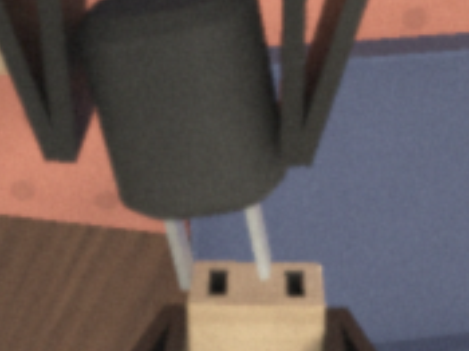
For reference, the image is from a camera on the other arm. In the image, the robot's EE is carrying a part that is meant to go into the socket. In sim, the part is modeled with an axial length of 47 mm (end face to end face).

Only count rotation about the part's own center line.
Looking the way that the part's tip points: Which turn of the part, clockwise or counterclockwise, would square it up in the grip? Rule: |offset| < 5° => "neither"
neither

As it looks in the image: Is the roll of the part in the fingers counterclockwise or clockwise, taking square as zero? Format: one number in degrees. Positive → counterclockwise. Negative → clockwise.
-3
